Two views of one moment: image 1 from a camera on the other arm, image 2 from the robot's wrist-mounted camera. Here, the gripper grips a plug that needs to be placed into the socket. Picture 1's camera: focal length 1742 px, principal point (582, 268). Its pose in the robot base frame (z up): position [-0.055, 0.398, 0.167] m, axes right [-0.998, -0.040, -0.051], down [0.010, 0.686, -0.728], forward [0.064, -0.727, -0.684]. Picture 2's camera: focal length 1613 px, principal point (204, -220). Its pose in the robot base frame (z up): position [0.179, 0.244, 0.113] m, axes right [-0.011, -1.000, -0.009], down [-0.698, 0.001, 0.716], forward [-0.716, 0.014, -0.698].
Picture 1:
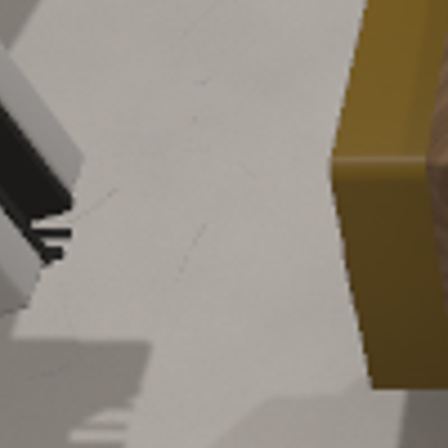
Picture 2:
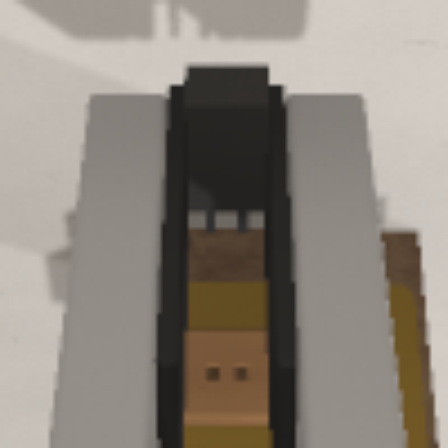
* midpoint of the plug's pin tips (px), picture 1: (66, 243)
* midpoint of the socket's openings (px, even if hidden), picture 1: (356, 240)
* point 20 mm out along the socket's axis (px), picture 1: (193, 242)
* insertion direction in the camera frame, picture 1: [1.00, -0.01, -0.06]
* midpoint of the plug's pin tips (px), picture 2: (226, 228)
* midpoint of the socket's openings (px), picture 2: (227, 372)
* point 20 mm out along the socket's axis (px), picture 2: (227, 296)
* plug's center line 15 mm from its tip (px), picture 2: (226, 155)
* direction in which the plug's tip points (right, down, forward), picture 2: [0.01, 0.69, 0.72]
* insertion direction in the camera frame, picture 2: [0.01, 0.70, 0.72]
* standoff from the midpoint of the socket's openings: 35.8 mm
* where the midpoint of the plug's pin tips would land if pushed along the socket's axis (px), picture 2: (227, 372)
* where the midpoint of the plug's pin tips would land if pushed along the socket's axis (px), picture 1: (356, 240)
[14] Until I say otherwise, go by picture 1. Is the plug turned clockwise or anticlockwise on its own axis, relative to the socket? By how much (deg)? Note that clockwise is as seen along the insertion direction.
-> Unclear from this view: probably between 19 deg clockwise and 10 deg anticlockwise. A closer look or another angle would help.
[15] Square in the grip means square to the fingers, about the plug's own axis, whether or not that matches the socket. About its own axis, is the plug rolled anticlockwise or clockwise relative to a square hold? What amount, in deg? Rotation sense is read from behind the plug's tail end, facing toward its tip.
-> Can't tell exactly from this view: probably between 23 deg clockwise and 6 deg anticlockwise. A closer look or another angle would help.
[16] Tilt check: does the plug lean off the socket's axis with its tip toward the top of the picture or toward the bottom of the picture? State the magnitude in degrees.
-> Hard to tell from this view: somewhere between 15 deg up and 13 deg down. A closer look or another angle would help.
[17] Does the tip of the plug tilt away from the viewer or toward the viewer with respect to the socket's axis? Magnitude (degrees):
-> Hard to tell from this view: somewhere between 17 deg toward and 12 deg away. A closer look or another angle would help.
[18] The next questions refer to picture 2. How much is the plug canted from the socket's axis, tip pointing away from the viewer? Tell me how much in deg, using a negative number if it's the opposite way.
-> 1
